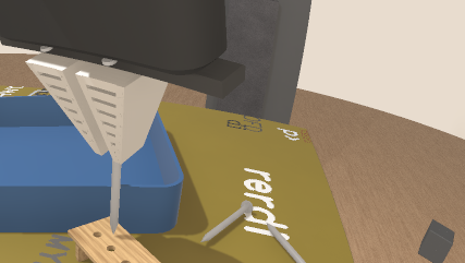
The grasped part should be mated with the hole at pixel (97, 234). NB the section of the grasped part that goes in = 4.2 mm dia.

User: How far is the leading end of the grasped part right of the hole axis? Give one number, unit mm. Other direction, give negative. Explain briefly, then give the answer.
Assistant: Tip at (113, 233), hole at (97, 234)
Gap along the axis ≈ 1.4 mm
Pushed straight in, it lands at (113, 236)
Its miss has a component of 15.9 px right
Scale that way ≈ 1.95 px/mm
Offset = 15.9 / 1.95 = 8.2 mm
=> 8.2
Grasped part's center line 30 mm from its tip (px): (115, 182)
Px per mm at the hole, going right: 1.9
